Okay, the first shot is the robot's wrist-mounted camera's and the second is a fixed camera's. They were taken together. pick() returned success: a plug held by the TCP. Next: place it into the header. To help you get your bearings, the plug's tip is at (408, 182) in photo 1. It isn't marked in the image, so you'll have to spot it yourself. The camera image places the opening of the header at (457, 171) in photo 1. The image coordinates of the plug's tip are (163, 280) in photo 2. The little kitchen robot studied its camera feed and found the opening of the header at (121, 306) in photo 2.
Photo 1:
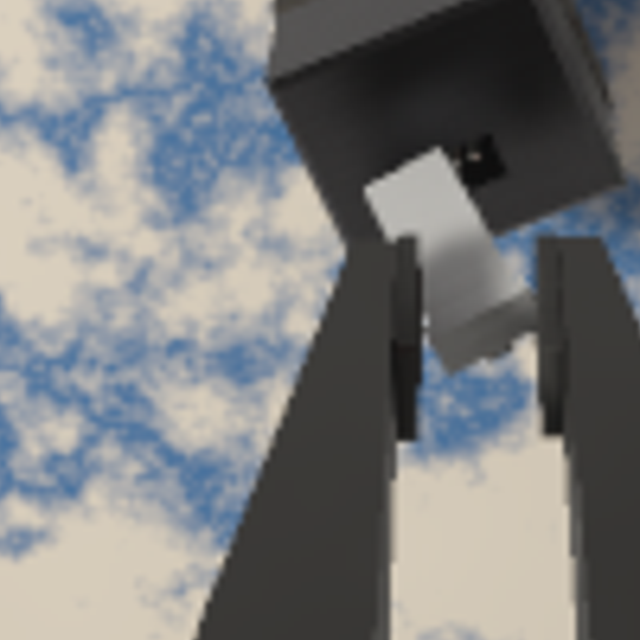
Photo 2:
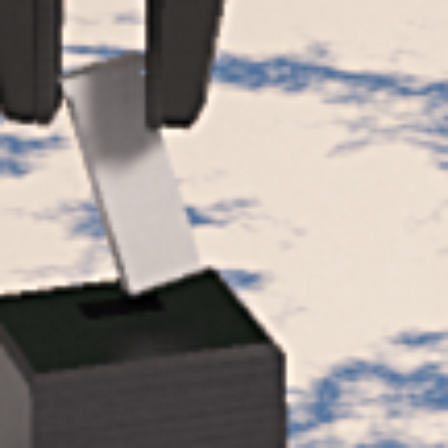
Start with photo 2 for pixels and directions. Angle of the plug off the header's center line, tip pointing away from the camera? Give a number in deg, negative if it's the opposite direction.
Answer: -11
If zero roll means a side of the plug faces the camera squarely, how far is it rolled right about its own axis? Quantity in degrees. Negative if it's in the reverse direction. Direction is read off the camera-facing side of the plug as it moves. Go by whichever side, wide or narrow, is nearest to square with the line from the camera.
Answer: 12
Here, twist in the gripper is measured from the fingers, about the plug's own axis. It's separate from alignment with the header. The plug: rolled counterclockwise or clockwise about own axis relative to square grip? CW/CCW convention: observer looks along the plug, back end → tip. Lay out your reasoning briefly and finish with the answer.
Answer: Across its tip, its midline runs from (127, 292) to (198, 268)
Square in the fingers, that would run from (126, 290) to (199, 270)
So it's rolled about 21° counterclockwise
Final answer: Counterclockwise
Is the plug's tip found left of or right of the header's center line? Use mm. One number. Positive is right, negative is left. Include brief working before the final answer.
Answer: Tip at (163, 280), header at (121, 306)
Gap along the axis ≈ 3.6 mm
Pushed straight in, it lands at (164, 308)
Its miss has a component of 42.6 px right
Scale that way ≈ 8.52 px/mm
Offset = 42.6 / 8.52 = 5.0 mm
Final answer: 5.0
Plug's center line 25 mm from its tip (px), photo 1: (483, 323)
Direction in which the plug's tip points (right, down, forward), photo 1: [-0.30, -0.45, 0.84]
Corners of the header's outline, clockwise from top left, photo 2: (75, 303), (154, 292), (167, 309), (87, 319)
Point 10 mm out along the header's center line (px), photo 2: (118, 226)
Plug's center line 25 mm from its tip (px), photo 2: (101, 77)
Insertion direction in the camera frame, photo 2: [0.04, 0.97, 0.25]
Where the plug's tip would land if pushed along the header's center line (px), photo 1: (409, 167)
